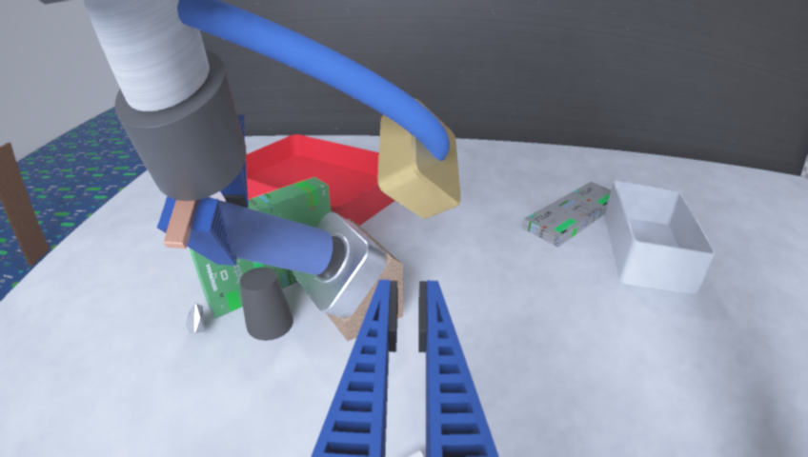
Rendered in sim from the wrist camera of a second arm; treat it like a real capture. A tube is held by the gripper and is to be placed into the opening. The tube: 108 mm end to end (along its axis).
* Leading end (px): (319, 252)
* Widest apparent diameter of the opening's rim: 45 px
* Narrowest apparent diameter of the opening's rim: 28 px
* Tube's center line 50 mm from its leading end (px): (263, 238)
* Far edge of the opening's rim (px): (316, 251)
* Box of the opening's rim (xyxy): [313, 236, 344, 278]
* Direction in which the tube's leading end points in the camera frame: [0.71, 0.23, 0.67]
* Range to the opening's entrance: 34.7 cm
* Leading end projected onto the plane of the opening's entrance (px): (328, 256)
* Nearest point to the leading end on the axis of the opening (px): (319, 252)
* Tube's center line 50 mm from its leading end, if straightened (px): (270, 228)
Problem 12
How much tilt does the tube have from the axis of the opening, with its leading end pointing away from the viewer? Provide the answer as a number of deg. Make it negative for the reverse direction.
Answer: -4
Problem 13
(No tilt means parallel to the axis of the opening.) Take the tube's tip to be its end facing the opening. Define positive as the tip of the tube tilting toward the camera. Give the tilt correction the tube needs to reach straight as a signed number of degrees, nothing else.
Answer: -4
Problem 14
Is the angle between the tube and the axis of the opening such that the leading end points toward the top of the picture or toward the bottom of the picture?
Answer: Up
